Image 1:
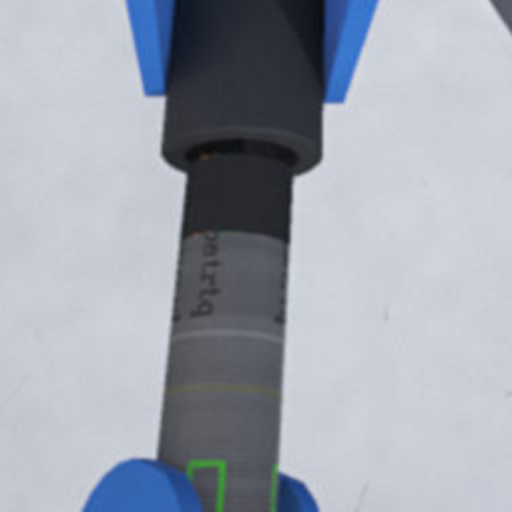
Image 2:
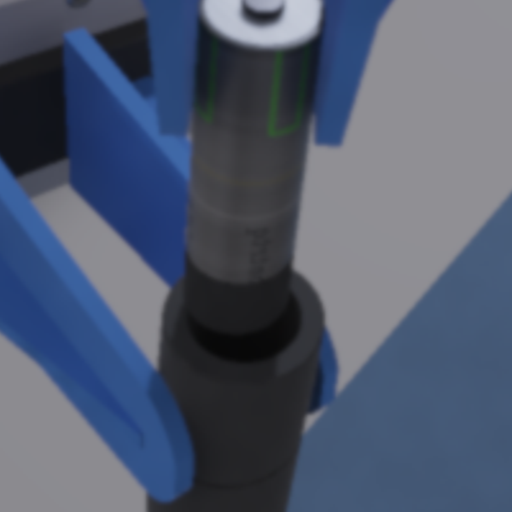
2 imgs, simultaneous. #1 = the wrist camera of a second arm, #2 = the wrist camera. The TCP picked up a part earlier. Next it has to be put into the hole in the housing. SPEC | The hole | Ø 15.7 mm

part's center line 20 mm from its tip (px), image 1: [229, 321]
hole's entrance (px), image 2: [245, 315]
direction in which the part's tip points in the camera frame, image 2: [-0.18, 0.78, 0.60]

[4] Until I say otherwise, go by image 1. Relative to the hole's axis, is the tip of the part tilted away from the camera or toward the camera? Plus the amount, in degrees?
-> 1 degree away
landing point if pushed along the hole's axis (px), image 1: [241, 152]

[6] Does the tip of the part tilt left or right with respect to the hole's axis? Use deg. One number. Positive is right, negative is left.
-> 1
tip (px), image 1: [240, 170]
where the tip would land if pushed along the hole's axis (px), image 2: [234, 304]
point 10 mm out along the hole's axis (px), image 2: [252, 267]
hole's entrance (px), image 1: [242, 158]
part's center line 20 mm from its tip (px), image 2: [245, 191]
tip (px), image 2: [236, 292]

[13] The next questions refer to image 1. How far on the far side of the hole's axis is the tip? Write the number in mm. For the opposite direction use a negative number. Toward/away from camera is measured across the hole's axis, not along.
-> -2
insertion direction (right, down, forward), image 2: [-0.21, 0.77, 0.60]

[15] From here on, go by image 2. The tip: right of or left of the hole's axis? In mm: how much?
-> 2 mm left

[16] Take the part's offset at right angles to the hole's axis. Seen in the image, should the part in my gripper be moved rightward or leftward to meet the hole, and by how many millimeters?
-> Rightward, 2 mm
